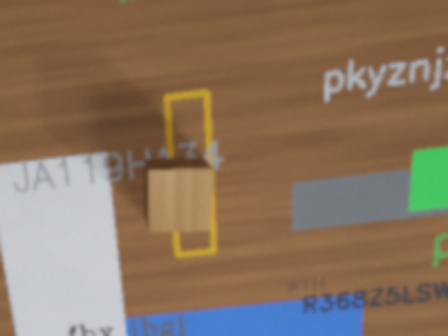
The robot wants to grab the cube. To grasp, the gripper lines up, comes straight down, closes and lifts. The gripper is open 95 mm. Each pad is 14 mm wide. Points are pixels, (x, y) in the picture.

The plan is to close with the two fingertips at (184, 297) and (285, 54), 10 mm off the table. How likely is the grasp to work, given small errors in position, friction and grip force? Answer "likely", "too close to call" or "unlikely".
unlikely
